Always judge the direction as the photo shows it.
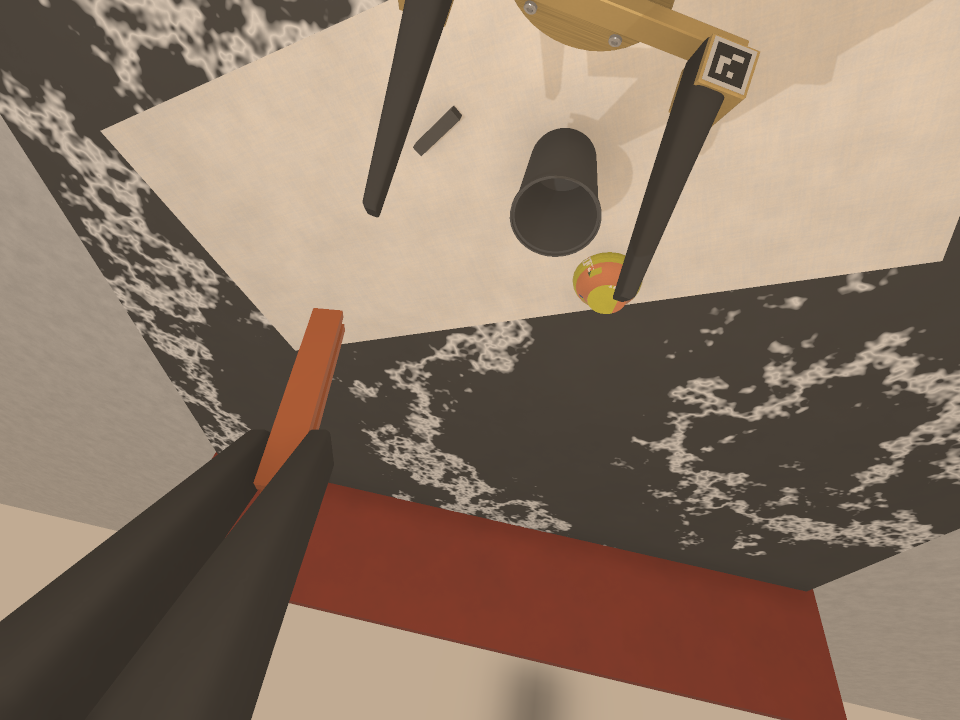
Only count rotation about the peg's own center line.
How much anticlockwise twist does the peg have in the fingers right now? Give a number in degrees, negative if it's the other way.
-7
